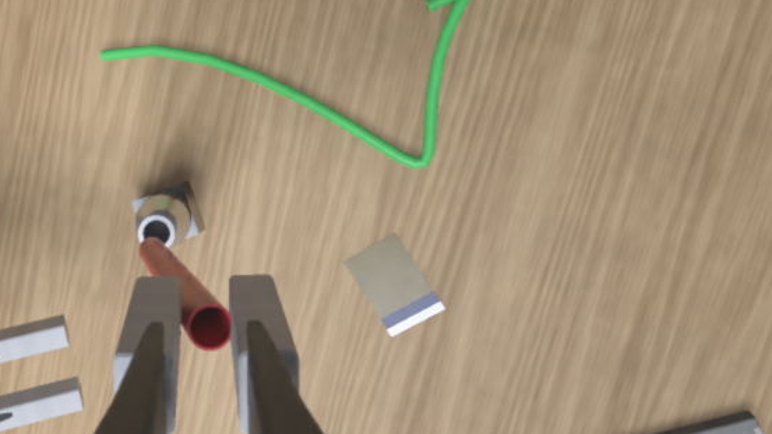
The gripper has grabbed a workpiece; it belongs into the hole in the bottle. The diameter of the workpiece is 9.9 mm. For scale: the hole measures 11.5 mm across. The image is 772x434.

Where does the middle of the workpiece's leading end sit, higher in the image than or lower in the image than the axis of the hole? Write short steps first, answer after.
Tip at [151, 250], hole at [156, 233]
Gap along the axis ≈ 30.2 mm
Pushed straight in, it lands at [156, 240]
Its miss has a component of 6.8 px toward the bottom of the picture
Scale that way ≈ 2.4 px/mm
Offset = 6.8 / 2.4 = 2.8 mm
Final answer: lower

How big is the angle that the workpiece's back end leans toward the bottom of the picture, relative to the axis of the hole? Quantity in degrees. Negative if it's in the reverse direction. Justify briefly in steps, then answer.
Tip at [151, 250]
50 mm back along its center line: [168, 271]
If it were straight, that would be at [140, 272]
The difference has a component of 0.3 px toward the top of the picture
At about 3.25 px/mm, that's 0.3 / 3.25 = 0.1 mm
Its back end leans asin(0.1 / 50) = 0° that way
Final answer: 0

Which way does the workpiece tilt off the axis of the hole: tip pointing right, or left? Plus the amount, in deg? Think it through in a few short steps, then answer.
Tip at [151, 250]
50 mm back along its center line: [168, 271]
If it were straight, that would be at [140, 272]
The difference has a component of 27.5 px right
At about 3.26 px/mm, that's 27.5 / 3.26 = 8.4 mm
Its back end leans asin(8.4 / 50) = 10° that way, so its tip points left
Final answer: 10 degrees left

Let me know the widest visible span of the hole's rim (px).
28

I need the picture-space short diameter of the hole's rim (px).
27

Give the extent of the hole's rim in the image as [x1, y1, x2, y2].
[142, 219, 170, 247]

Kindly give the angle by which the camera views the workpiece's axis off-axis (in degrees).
10

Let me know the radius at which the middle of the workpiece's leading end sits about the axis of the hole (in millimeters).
2.9
